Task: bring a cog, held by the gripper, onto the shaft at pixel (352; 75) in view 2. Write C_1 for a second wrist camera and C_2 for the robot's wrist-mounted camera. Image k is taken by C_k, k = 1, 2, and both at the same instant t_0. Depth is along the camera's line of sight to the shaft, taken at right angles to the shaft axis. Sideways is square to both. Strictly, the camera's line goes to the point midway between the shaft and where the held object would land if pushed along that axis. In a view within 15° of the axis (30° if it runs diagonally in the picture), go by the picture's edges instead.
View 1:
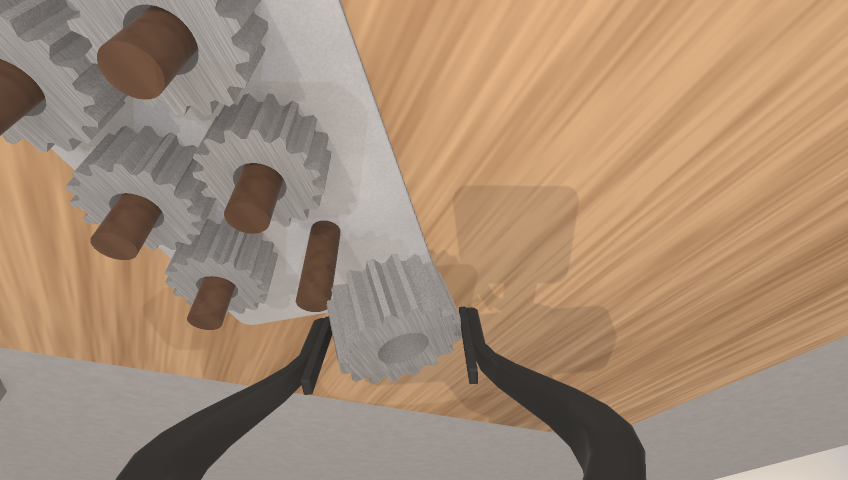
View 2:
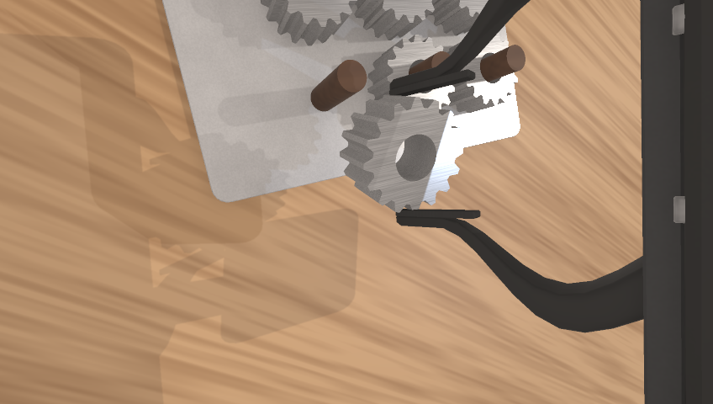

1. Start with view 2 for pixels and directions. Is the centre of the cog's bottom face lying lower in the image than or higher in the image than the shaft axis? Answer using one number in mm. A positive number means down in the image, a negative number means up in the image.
28.9
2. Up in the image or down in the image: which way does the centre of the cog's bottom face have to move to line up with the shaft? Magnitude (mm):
up, 28.9 mm
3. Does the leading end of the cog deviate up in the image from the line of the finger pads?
yes
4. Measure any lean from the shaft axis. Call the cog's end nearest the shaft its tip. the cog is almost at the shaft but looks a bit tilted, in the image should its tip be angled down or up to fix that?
its tip should be angled down.
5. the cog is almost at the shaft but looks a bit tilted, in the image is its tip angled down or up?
its tip is angled up.
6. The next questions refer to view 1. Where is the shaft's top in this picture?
[313, 302]
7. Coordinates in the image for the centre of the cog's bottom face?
[386, 295]
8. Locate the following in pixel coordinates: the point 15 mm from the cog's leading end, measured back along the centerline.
[398, 334]
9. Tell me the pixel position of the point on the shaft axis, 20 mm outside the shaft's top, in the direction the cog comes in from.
[303, 355]
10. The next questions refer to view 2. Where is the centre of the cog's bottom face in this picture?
[386, 147]
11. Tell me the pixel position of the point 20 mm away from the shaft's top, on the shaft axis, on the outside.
[376, 57]
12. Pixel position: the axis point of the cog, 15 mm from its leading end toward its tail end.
[408, 155]
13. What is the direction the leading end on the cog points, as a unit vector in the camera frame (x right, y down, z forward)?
[-0.40, -0.30, 0.87]
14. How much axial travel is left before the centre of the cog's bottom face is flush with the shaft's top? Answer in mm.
5.9 mm
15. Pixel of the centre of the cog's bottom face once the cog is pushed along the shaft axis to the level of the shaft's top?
[379, 148]
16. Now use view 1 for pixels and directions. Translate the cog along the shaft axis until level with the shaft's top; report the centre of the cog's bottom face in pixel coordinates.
[386, 280]
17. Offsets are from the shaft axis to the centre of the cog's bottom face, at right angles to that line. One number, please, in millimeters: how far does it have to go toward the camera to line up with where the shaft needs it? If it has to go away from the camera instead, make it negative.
-16.6 mm
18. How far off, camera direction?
16.6 mm too close to the camera.
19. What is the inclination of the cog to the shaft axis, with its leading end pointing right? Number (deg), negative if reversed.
-15.6
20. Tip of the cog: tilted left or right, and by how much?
Left by 15.6°
